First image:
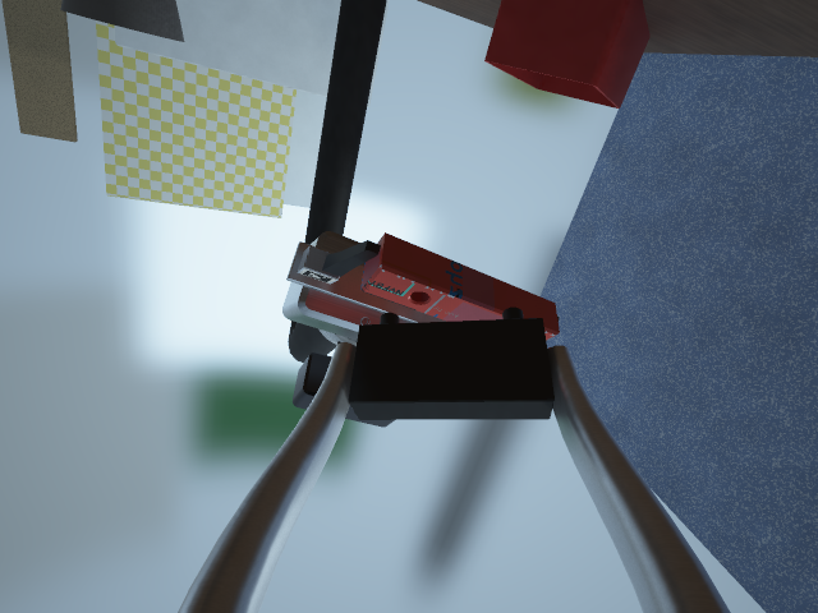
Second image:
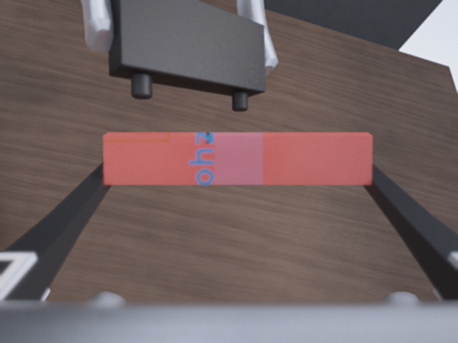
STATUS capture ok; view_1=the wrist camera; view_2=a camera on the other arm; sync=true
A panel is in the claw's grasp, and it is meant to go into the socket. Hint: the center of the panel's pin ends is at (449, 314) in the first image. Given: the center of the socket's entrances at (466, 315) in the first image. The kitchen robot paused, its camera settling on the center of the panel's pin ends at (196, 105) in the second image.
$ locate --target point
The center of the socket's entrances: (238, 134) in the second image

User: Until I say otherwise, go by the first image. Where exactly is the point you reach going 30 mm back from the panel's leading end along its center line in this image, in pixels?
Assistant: (449, 394)
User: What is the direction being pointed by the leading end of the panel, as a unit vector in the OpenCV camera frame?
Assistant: [0.06, -0.80, 0.59]
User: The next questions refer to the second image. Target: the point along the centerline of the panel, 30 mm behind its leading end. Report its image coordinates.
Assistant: (194, 24)
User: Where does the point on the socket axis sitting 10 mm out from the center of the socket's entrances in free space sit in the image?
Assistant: (238, 104)
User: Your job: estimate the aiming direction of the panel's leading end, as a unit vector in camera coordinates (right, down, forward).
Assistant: [0.02, 1.00, 0.01]
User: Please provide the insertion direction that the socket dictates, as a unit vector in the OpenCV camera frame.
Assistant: [0.00, 1.00, 0.05]
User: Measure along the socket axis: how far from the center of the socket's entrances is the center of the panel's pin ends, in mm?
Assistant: 11.8 mm
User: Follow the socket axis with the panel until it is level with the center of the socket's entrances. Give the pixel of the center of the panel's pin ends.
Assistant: (196, 136)
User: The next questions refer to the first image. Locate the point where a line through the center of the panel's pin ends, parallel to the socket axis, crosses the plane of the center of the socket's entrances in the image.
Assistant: (450, 287)
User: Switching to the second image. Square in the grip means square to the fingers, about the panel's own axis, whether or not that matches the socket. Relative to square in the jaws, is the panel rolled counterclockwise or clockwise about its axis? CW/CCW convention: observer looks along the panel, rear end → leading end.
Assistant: counterclockwise
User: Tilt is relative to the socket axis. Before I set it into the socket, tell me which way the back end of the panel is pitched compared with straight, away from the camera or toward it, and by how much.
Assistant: Away from the camera by 2°
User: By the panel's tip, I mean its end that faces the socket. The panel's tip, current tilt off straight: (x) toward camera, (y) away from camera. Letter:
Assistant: x
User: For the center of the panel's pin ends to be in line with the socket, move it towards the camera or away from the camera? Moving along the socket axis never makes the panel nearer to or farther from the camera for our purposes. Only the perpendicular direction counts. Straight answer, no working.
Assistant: towards
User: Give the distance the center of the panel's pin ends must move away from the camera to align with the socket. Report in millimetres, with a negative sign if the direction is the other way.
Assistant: -12.9
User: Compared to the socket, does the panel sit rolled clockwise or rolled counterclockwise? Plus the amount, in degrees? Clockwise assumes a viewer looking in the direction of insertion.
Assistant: counterclockwise, 38°
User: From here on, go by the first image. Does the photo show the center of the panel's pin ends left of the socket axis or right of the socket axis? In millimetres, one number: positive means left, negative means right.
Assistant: +5.9
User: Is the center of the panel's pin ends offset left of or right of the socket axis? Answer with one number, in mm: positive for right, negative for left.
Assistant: -5.9
